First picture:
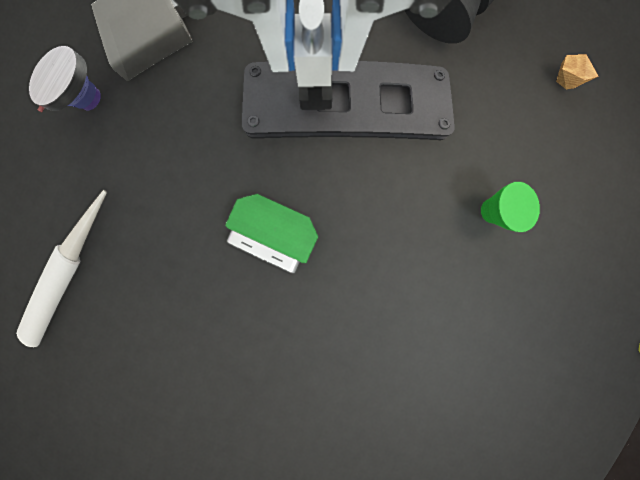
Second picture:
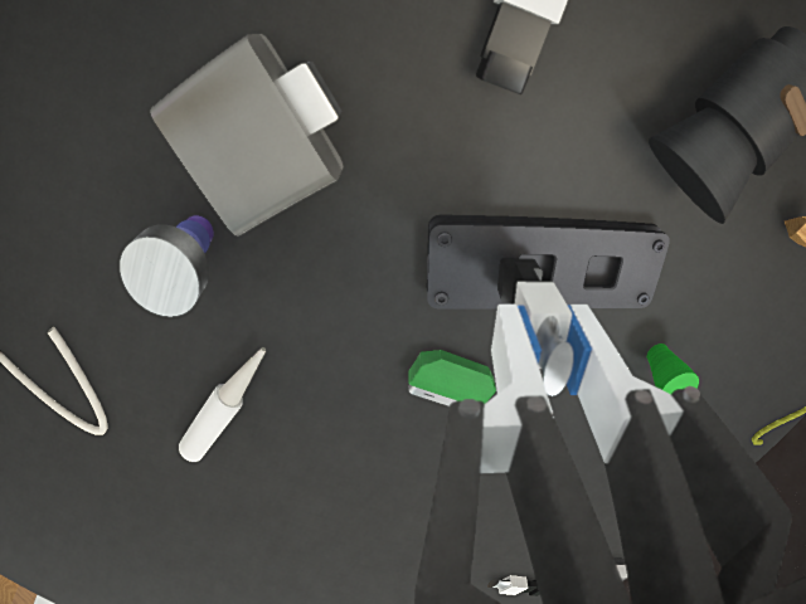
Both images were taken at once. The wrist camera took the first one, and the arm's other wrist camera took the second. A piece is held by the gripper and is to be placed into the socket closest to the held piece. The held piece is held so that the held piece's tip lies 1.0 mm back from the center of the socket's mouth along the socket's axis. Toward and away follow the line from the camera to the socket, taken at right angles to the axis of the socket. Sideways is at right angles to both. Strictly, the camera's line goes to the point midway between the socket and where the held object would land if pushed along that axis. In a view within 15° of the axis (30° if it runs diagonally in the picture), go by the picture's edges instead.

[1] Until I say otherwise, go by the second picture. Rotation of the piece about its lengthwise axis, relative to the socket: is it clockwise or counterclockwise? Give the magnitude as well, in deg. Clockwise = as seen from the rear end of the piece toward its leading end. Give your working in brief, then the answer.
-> Across its leading end, its midline runs from (499, 274) to (533, 275)
Matched to the socket, that would run from (499, 274) to (533, 275)
So it's rolled about 0°
So: 0 degrees
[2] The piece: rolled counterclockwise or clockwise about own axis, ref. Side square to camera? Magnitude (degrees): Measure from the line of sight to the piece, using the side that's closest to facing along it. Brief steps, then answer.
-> Across its leading end, its midline runs from (499, 274) to (533, 275)
Square to the camera, that would run from (500, 282) to (532, 267)
So it's rolled about 29° clockwise
So: 29 degrees clockwise
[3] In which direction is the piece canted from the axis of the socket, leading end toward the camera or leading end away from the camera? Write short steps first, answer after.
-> If it were straight, the piece would be seen about 33° from end-on
It's seen about 28° from end-on
Its rear end leans 33 - 28 = 5° toward the camera, so its leading end points away from the camera
So: Away
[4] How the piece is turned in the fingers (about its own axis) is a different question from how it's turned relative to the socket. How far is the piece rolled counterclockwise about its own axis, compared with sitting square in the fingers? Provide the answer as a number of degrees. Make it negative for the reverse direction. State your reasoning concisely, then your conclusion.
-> Across its leading end, its midline runs from (499, 274) to (533, 275)
Square in the fingers, that would run from (499, 274) to (533, 275)
So it's rolled about 0°
So: 0
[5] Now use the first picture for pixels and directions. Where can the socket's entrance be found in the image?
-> (333, 96)
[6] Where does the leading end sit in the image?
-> (316, 96)
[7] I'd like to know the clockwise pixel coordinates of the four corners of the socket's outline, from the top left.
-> (317, 82), (348, 82), (349, 111), (317, 110)
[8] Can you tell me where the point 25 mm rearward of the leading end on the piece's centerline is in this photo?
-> (314, 68)
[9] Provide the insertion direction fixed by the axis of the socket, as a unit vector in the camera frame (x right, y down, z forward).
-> [-0.01, -0.01, 1.00]
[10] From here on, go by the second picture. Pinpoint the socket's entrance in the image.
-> (535, 272)
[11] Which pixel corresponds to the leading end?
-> (516, 274)
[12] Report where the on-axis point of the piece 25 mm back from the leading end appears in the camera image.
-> (530, 305)
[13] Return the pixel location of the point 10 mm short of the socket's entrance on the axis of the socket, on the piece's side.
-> (541, 285)
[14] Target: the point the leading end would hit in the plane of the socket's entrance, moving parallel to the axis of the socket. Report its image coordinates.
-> (515, 273)
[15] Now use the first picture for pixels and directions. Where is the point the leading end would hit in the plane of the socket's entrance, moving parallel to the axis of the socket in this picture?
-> (316, 97)
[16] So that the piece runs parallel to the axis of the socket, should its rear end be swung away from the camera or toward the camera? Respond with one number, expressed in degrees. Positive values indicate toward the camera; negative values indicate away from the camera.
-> 5
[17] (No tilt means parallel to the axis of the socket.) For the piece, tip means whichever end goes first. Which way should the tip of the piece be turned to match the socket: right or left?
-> Left
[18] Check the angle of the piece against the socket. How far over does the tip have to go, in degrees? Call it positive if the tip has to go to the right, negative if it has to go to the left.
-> -2°
